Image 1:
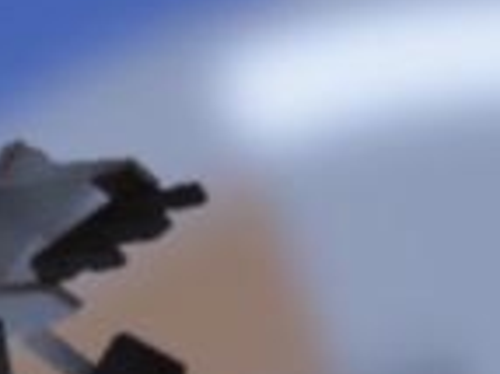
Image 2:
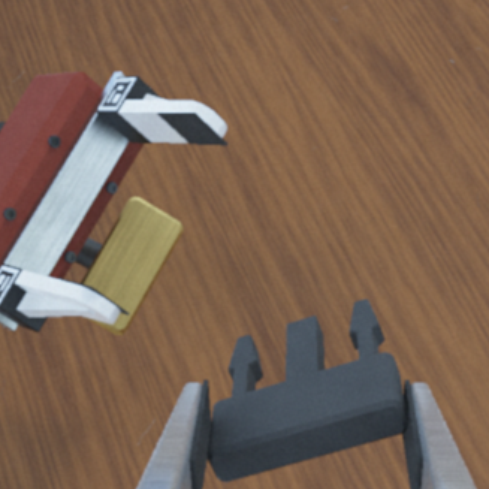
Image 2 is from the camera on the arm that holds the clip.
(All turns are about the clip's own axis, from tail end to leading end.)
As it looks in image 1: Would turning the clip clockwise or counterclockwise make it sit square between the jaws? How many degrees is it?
19° counterclockwise

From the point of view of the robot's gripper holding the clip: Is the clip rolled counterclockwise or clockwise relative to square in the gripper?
counterclockwise

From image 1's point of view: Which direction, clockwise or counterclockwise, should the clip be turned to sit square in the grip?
counterclockwise

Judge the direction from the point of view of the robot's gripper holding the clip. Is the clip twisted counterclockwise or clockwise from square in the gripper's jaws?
counterclockwise
